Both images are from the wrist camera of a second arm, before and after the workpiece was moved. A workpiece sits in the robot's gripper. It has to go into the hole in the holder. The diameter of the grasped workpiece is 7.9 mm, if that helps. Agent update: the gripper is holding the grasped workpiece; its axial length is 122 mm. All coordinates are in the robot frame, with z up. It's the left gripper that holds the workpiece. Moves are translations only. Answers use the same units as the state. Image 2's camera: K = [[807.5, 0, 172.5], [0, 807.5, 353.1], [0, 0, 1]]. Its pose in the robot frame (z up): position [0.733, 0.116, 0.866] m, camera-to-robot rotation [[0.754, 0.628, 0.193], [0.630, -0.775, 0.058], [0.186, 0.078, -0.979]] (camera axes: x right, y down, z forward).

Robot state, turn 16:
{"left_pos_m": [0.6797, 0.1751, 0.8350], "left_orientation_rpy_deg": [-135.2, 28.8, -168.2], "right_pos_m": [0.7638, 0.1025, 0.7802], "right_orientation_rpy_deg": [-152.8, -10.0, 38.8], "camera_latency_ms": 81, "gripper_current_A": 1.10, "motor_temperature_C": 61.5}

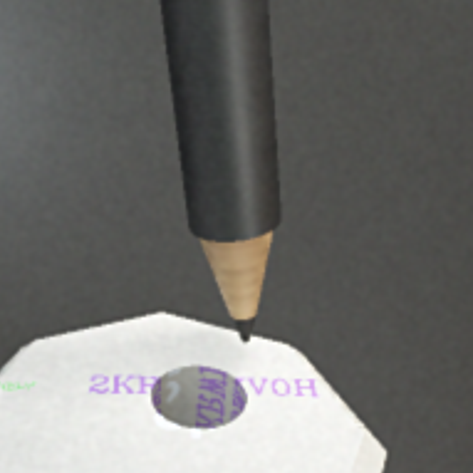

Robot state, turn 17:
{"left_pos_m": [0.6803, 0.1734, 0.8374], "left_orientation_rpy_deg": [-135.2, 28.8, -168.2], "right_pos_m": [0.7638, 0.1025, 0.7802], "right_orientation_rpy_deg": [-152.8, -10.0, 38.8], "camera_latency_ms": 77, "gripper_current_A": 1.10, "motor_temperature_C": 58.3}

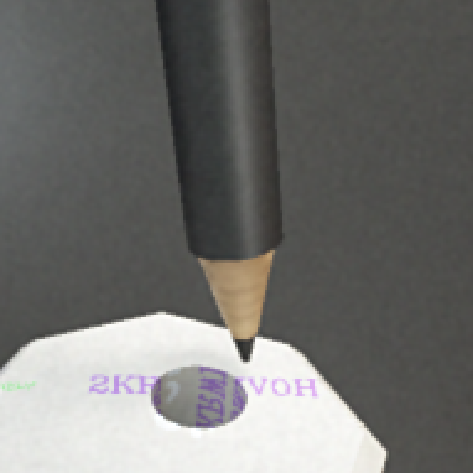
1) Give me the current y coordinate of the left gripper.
0.1734 m
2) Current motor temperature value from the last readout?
58.3 C
